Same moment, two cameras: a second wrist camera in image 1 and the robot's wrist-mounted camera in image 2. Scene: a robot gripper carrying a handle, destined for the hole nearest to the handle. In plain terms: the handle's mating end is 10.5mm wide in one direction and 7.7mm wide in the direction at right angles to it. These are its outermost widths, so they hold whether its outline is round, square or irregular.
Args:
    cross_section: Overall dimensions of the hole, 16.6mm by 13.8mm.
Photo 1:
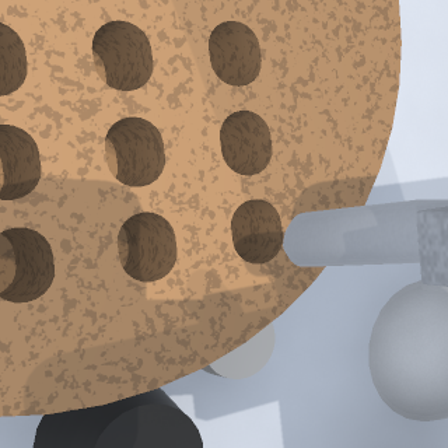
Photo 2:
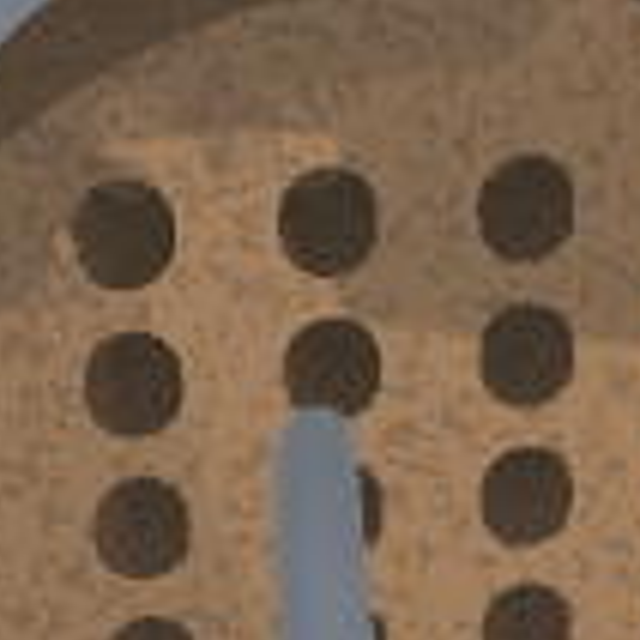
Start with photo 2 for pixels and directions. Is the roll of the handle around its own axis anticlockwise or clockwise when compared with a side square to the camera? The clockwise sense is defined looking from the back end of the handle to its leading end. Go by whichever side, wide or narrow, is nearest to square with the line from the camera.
Clockwise

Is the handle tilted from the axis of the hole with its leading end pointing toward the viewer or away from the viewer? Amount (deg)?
Toward, 1.0°

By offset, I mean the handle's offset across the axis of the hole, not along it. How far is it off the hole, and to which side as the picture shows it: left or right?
7.1 mm to the left

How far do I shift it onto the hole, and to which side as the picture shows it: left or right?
7.1 mm to the right

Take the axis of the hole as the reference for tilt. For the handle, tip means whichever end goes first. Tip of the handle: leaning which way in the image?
Right

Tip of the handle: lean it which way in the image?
Left

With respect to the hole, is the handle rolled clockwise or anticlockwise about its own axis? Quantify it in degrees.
Clockwise, 19.8°

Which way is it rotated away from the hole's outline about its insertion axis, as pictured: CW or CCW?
CW
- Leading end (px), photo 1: (294, 240)
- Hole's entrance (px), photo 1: (147, 247)
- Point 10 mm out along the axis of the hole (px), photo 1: (163, 247)
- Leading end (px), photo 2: (312, 431)
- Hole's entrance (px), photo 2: (328, 222)
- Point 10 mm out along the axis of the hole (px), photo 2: (335, 249)
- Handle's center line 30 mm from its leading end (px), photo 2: (322, 588)
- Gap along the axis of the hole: 60.8 mm
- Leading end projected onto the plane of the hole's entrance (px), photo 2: (277, 227)
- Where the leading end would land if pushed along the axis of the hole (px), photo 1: (177, 241)

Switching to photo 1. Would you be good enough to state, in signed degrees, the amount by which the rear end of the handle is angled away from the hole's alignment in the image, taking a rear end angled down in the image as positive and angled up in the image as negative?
-1.9°

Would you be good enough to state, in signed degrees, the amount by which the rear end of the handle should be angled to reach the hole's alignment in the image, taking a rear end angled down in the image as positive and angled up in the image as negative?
+1.9°

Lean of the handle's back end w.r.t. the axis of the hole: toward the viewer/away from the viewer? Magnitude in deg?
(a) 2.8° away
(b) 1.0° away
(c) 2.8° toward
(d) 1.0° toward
a
